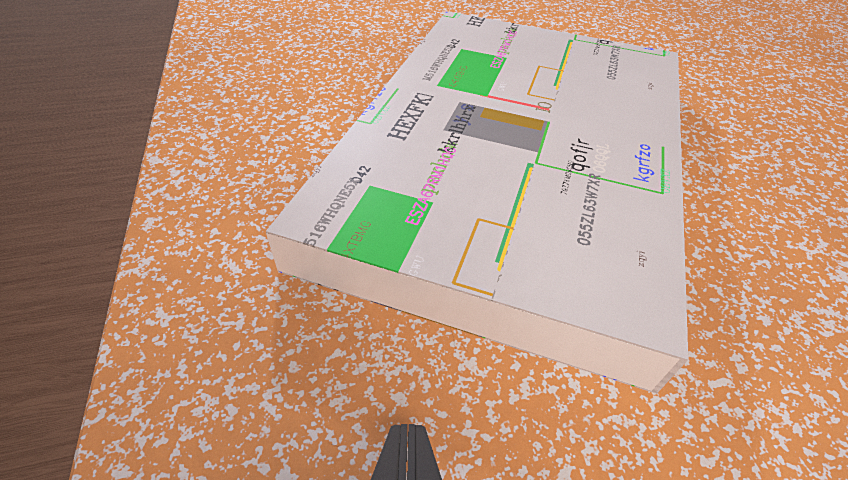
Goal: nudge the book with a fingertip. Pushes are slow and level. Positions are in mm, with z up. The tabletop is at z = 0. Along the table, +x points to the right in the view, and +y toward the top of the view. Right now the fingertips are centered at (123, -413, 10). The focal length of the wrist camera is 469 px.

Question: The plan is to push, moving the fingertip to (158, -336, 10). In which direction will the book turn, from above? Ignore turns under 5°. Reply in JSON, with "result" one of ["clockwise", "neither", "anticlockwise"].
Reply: {"result": "neither"}

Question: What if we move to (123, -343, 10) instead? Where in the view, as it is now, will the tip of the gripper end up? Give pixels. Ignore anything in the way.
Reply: (411, 255)
